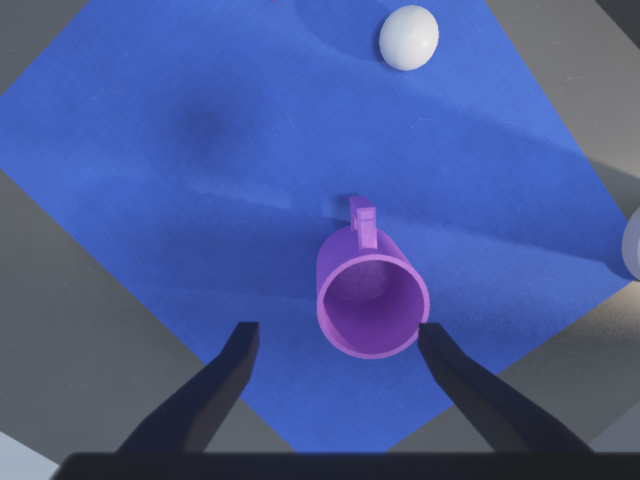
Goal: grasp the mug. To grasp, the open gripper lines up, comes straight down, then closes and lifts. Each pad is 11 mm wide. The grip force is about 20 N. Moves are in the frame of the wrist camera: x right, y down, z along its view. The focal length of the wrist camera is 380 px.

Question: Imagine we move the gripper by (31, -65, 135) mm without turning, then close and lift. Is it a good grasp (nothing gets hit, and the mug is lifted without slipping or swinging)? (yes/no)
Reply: yes
